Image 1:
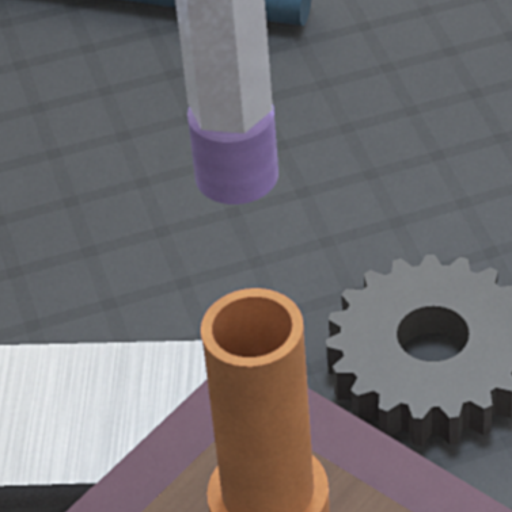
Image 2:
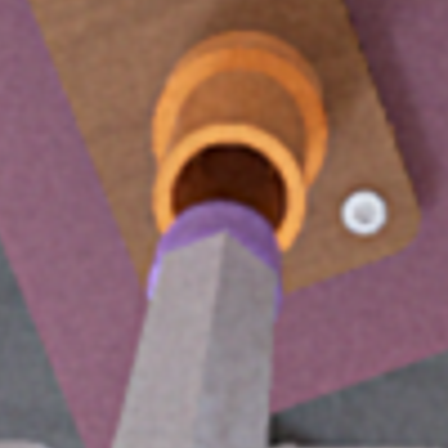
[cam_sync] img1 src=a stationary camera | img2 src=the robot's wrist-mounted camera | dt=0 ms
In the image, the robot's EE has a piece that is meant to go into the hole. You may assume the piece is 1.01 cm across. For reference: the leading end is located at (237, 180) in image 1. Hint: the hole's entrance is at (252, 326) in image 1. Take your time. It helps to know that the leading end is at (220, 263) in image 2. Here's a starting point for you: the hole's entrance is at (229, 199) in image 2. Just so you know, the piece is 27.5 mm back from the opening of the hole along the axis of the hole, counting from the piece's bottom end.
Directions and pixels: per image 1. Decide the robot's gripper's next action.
It's lined up and straight, so slide it straight in.
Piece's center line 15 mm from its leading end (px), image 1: (228, 90)
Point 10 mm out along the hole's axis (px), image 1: (247, 276)
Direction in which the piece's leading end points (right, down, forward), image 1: [-0.04, 0.72, 0.69]
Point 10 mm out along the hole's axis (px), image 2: (226, 220)
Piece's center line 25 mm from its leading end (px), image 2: (208, 334)
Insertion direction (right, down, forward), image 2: [0.04, -0.28, 0.96]
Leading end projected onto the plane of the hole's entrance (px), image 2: (229, 200)
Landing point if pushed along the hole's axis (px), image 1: (251, 326)

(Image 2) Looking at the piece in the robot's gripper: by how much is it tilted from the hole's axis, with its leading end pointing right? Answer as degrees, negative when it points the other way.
0

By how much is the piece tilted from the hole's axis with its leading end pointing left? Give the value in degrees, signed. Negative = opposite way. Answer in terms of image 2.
0
